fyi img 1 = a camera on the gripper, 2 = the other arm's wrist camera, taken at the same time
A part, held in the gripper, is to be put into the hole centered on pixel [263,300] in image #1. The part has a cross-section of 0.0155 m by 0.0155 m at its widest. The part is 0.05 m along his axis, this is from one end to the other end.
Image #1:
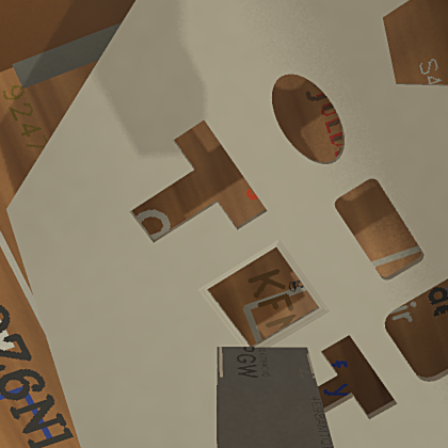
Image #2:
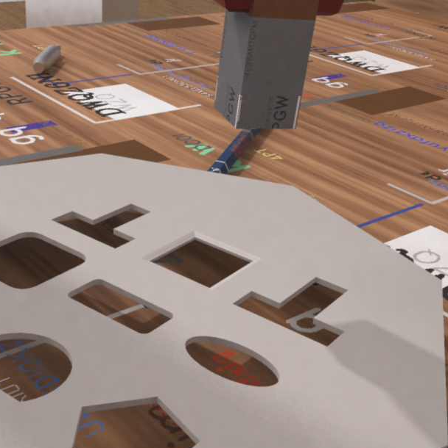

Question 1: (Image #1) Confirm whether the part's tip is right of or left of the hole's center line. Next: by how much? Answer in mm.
4.2 mm left
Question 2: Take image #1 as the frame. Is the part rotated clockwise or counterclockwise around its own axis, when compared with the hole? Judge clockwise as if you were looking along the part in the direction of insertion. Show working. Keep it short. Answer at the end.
Across its tip, its midline runs from (216, 385) to (305, 385)
Matched to the hole, that would run from (224, 406) to (298, 364)
So it's rolled about 34° clockwise
So: clockwise
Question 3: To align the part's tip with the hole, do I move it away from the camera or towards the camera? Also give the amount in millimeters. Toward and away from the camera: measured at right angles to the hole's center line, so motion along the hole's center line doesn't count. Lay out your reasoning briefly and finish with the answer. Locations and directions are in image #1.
Image #1: tip at (261, 385), hole at (263, 300)
Image #2: tip at (254, 118), hole at (202, 258)
Let g be the gap along the axis, d the offset away from image #1's camera, and s the offset to the right in image #1
s ≈ -4.2 mm
In image #1 it looks 13.7 mm out along the axis: 0.53 g + 0.85 d + 0.02 s = 13.7
In image #2 it looks 35.3 mm out along the axis: 0.88 g + 0.4 d - 0.26 s = 35.3
Solving: g = 44.0 mm, d = -11.2 mm
So: 11.2 mm away
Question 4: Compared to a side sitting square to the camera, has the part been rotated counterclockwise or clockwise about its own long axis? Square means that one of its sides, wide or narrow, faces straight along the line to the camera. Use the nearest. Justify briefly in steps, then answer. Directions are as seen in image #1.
Across its tip, its midline runs from (216, 385) to (305, 385)
Square to the camera, that would run from (217, 390) to (305, 380)
So it's rolled about 8° clockwise
So: clockwise
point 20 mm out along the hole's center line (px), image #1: (275, 349)
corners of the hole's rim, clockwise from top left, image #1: (206, 291), (276, 248), (320, 309), (251, 350)
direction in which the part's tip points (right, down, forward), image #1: [0.01, -0.24, 0.97]
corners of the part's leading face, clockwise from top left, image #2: (213, 107), (270, 108), (295, 129), (236, 129)
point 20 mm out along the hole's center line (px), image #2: (207, 193)
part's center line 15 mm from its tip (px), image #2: (263, 56)
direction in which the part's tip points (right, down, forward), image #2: [-0.12, 0.86, 0.50]
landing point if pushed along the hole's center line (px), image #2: (236, 273)
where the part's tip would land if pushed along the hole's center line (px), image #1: (239, 264)
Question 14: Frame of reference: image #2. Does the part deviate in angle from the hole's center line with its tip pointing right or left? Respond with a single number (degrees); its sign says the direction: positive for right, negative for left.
-2
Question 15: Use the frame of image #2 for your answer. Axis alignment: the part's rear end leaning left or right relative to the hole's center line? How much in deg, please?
2° right
